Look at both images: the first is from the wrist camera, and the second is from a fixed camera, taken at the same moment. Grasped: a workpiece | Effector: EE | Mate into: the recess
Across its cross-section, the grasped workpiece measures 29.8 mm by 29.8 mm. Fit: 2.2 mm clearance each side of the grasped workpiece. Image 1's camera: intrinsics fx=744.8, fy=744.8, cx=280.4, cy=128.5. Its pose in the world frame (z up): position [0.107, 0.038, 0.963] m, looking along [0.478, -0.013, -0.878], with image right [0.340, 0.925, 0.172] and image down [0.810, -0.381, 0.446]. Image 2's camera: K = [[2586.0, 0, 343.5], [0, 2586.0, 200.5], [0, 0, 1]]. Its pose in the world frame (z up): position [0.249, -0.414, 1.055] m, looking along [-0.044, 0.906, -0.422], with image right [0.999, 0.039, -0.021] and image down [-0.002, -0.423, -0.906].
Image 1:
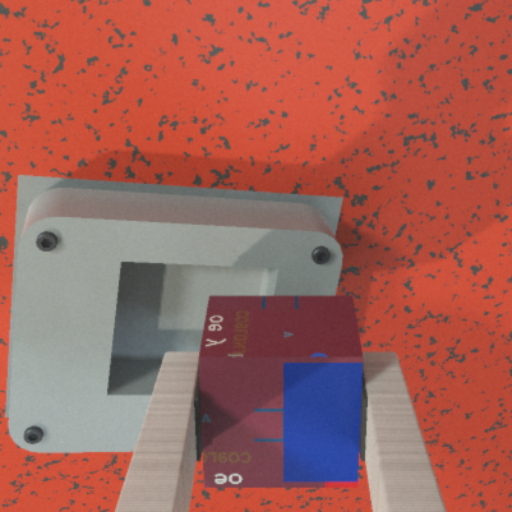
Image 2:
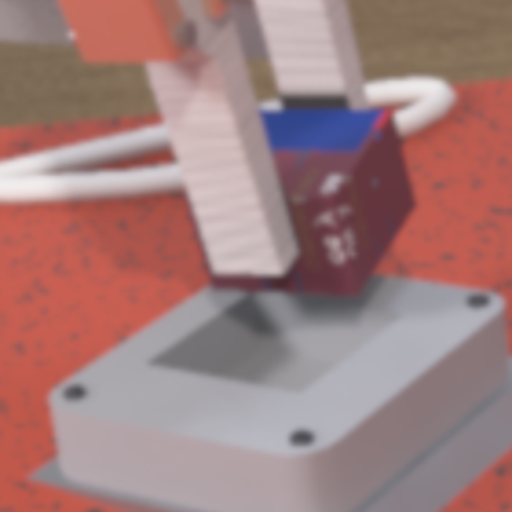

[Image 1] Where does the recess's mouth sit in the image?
[192, 332]
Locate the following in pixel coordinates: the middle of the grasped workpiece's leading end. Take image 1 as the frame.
[280, 356]
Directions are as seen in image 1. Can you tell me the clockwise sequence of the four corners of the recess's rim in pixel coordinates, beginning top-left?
[121, 261], [278, 268], [255, 395], [106, 394]
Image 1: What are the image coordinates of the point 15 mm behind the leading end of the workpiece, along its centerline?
[280, 403]
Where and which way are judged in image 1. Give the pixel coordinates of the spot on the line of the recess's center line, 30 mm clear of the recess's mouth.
[205, 429]
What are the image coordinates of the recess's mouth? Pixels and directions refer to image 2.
[275, 339]
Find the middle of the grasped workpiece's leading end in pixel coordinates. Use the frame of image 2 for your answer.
[315, 247]
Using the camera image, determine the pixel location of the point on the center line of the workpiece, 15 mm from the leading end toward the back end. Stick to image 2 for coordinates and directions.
[297, 179]
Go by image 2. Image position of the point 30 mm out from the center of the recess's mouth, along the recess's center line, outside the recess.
[255, 186]
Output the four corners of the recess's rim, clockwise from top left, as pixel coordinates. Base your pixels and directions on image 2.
[144, 363], [253, 290], [404, 314], [300, 393]
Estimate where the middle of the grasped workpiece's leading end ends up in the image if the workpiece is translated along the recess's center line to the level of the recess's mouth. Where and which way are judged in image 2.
[322, 298]
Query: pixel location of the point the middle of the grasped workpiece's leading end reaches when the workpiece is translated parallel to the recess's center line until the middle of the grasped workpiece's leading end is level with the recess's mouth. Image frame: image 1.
[272, 327]
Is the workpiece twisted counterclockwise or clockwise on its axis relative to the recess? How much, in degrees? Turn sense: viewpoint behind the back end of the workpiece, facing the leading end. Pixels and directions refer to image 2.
9° counterclockwise
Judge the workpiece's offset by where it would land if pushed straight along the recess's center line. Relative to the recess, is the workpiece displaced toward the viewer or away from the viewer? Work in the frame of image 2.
Away from the viewer
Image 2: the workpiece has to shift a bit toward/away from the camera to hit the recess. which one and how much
toward, 15 mm
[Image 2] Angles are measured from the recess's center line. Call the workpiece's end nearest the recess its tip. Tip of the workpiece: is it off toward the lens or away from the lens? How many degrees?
Away from the lens, 9°
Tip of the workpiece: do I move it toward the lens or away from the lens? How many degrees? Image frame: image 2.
Toward the lens, 9°
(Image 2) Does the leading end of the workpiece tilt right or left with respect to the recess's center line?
Right
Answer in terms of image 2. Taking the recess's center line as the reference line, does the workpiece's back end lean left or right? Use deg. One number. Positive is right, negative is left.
-7
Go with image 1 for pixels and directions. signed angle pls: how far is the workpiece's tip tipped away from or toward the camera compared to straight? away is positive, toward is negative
+4°
